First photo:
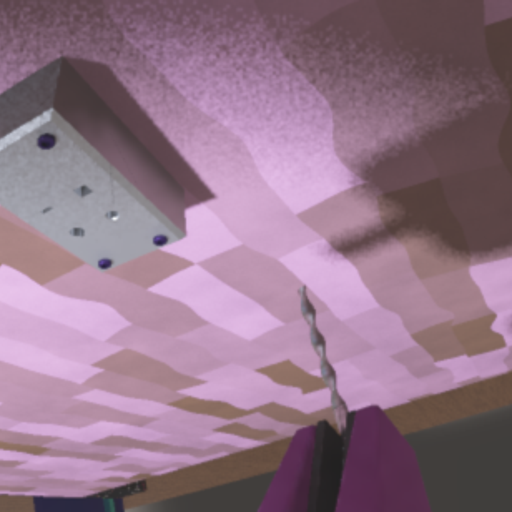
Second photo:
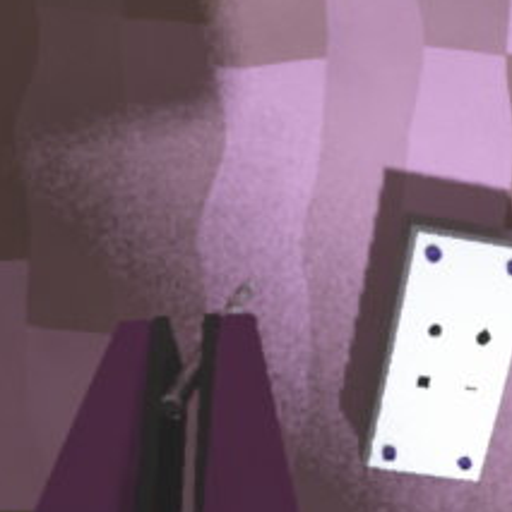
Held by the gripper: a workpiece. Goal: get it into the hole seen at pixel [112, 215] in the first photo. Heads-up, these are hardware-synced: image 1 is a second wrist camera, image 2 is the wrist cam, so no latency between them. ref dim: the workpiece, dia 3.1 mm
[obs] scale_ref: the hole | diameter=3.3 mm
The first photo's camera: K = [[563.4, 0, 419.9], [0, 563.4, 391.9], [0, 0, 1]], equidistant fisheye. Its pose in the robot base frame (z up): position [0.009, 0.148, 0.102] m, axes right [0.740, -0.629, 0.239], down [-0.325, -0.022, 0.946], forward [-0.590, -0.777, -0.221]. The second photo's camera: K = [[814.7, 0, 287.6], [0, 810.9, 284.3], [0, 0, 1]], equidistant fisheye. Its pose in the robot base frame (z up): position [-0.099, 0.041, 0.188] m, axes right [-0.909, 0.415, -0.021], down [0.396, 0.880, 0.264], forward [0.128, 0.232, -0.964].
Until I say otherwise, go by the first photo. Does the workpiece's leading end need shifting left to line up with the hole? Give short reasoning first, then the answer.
Leading end at (301, 289), hole at (112, 215)
Gap along the axis ≈ 29.9 mm
Pushed straight in, it lands at (283, 181)
Its miss has a component of 174.2 px right
Scale that way ≈ 4.09 px/mm
Offset = 174.2 / 4.09 = 42.6 mm
So: Yes
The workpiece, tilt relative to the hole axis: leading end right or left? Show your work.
Leading end at (301, 289)
30 mm back along its center line: (341, 414)
If it were straight, that would be at (328, 420)
The difference has a component of 12.1 px right
At about 4.83 px/mm, that's 12.1 / 4.83 = 2.5 mm
Its tail end leans asin(2.5 / 30) = 5° that way, so its leading end points left
So: Left
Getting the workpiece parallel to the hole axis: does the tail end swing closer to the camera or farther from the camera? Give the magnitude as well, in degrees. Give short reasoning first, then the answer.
Leading end at (301, 289)
30 mm back along its center line: (341, 414)
If it were straight, that would be at (328, 420)
The difference has a component of 3.9 px closer to the camera
At about 1.43 px/mm, that's 3.9 / 1.43 = 2.7 mm
Its tail end leans asin(2.7 / 30) = 5° that way, so its leading end points farther from the camera
So: Farther, 5°
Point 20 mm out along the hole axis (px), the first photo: (112, 287)
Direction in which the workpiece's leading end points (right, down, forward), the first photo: [-0.34, -0.90, 0.27]
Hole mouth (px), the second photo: (435, 330)
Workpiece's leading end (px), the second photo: (250, 283)
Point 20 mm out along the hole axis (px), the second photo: (450, 362)
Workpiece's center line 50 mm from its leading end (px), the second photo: (174, 401)
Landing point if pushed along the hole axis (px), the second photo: (259, 247)
